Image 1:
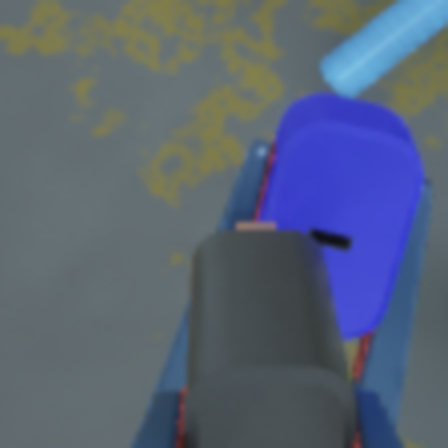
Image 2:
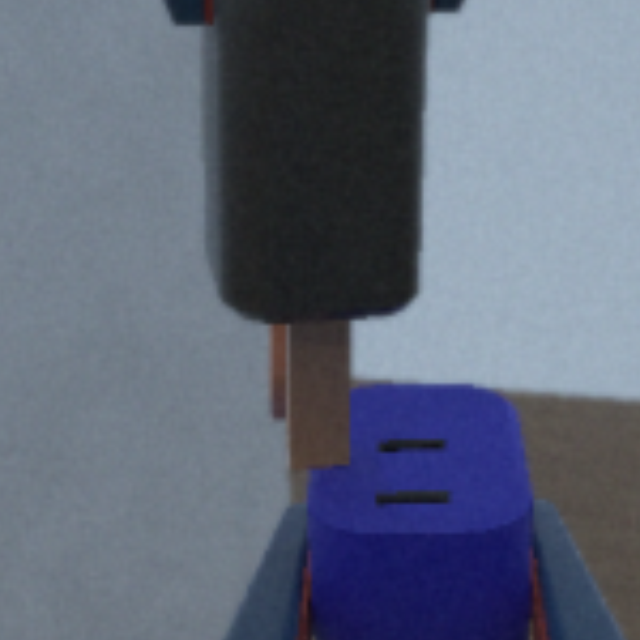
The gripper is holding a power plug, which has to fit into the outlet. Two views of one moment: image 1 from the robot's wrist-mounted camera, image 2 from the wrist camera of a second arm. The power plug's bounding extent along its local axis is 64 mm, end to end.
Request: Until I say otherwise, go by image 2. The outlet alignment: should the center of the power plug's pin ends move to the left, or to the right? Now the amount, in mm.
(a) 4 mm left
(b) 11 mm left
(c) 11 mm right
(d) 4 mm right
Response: c

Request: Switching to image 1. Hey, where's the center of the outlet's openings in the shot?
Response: (319, 275)

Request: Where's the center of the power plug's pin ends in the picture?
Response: (255, 263)

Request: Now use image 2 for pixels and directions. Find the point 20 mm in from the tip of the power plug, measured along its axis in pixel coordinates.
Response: (307, 261)

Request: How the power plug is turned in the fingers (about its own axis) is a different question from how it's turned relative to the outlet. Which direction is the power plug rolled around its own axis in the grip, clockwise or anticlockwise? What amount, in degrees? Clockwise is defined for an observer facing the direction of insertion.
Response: 0°

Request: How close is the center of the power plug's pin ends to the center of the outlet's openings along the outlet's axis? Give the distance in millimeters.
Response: 3 mm

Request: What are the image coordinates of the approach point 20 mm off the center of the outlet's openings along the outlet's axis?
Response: (408, 292)

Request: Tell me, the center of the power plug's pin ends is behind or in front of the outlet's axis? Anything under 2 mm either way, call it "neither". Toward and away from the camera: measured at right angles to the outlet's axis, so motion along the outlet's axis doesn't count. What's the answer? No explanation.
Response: neither

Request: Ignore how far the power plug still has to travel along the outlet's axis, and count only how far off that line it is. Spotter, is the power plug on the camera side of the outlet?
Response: No

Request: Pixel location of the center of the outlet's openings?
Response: (411, 470)

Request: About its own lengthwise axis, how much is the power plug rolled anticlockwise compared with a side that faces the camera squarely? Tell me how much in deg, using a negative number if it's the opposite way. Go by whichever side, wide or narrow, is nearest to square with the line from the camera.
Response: 9

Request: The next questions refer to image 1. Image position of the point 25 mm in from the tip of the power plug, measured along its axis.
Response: (260, 328)

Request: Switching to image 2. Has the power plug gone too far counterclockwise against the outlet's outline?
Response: Yes

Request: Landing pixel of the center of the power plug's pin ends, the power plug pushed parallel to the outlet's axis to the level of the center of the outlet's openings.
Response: (310, 468)

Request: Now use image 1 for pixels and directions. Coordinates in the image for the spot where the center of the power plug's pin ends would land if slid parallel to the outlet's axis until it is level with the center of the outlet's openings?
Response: (255, 256)

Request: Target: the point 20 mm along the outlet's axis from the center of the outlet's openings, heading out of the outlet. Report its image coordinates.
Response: (324, 325)

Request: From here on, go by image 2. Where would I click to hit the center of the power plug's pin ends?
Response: (308, 441)

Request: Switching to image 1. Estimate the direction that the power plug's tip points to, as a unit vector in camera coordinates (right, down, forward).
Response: [-0.09, -0.34, 0.94]

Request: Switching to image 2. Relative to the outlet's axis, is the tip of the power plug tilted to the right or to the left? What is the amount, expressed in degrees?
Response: 2° left
